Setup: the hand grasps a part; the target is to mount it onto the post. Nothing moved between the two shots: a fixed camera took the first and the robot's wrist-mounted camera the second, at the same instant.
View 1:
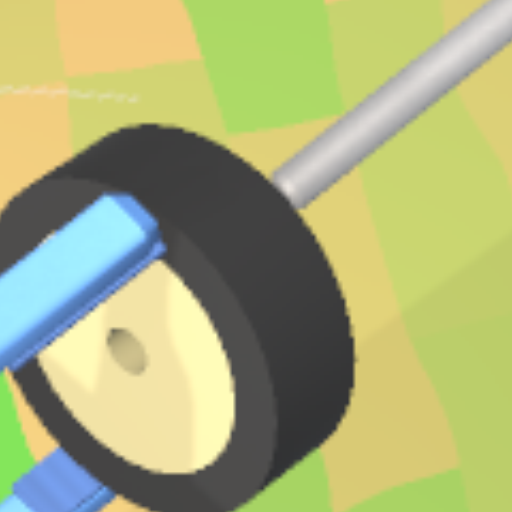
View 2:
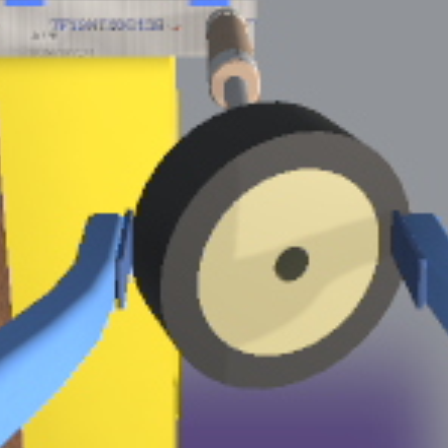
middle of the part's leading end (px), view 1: (212, 290)
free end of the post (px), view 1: (282, 195)
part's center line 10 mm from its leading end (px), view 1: (146, 337)
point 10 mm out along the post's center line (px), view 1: (206, 255)
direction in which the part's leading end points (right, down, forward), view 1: [0.61, -0.39, 0.69]
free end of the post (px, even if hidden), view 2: (247, 175)
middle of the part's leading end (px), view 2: (250, 223)
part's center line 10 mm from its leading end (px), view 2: (282, 254)
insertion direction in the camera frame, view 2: [0.00, -0.19, 0.98]
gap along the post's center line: 12.1 mm
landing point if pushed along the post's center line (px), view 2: (246, 196)
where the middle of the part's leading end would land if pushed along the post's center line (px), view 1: (303, 216)

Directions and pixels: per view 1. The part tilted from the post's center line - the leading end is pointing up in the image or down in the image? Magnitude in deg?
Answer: down, 3°

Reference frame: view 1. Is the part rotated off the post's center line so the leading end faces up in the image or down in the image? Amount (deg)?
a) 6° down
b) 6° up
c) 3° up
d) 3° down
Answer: d

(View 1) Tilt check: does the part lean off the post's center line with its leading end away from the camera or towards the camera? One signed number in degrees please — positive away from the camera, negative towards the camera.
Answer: 23

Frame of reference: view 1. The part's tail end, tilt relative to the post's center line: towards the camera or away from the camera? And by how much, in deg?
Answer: towards, 23°

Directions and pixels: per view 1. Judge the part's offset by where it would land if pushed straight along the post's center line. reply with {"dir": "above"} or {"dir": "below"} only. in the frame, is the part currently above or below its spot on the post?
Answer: {"dir": "below"}
